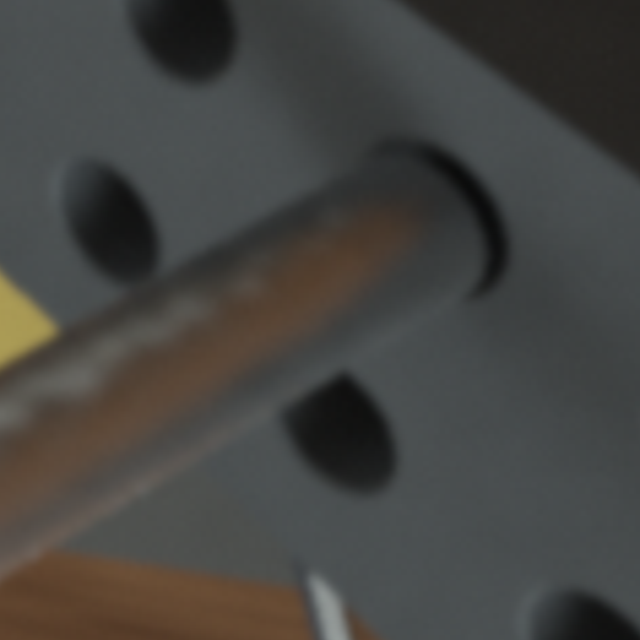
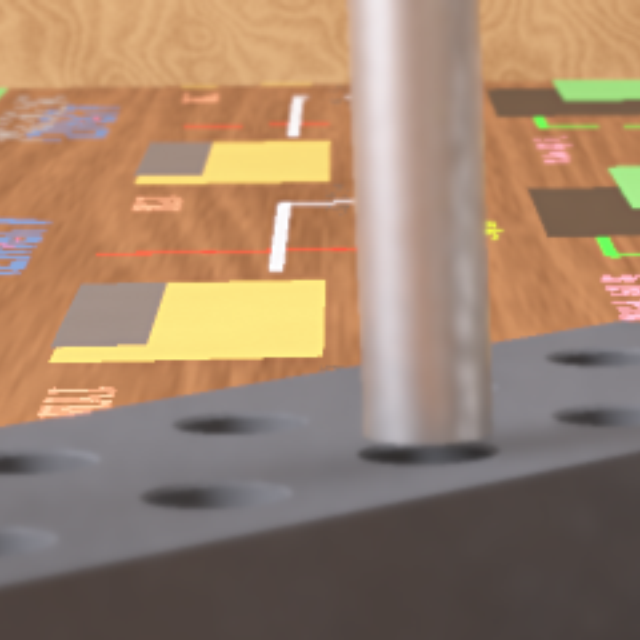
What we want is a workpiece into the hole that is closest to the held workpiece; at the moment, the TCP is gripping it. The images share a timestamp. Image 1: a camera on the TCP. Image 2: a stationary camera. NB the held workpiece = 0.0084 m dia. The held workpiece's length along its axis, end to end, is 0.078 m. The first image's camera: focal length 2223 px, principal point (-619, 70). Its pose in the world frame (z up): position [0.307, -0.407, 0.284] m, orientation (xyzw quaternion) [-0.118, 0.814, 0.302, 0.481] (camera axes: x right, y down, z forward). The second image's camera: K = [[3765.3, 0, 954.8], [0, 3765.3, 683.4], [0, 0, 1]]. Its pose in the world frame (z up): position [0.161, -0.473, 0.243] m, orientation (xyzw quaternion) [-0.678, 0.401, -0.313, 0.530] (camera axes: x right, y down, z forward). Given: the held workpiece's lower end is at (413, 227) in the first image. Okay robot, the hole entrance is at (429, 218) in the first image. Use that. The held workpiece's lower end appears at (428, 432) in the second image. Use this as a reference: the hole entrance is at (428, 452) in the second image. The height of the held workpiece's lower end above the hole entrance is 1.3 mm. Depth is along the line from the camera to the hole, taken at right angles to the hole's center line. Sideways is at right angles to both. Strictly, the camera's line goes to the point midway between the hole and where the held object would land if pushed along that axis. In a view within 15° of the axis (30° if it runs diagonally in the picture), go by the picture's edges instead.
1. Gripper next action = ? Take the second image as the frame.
It's lined up and straight, so slide it straight in.
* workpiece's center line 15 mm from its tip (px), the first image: (204, 349)
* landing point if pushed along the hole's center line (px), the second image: (429, 452)
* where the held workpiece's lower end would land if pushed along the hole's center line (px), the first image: (430, 217)
